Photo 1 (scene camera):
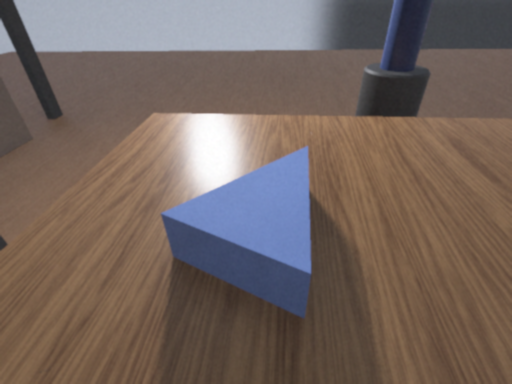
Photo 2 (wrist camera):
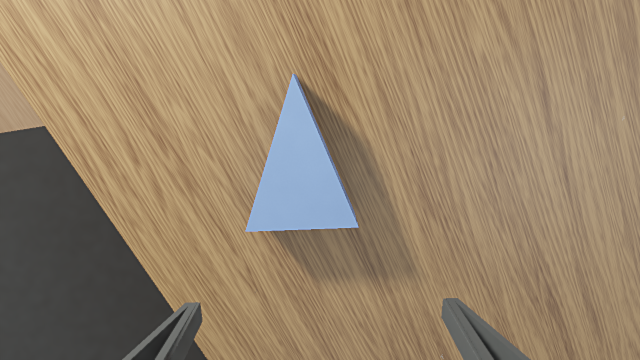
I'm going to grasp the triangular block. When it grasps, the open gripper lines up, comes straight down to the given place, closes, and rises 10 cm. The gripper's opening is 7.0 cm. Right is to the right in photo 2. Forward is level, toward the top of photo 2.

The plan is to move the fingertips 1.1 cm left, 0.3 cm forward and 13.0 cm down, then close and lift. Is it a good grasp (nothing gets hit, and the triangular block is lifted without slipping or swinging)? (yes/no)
yes

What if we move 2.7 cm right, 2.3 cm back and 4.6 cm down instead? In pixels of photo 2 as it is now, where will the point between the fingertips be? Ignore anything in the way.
(381, 286)

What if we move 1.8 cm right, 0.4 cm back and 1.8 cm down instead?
(374, 285)

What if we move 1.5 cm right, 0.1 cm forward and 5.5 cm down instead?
(354, 228)

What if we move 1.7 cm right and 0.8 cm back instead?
(379, 333)

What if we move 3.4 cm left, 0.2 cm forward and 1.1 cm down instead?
(213, 281)
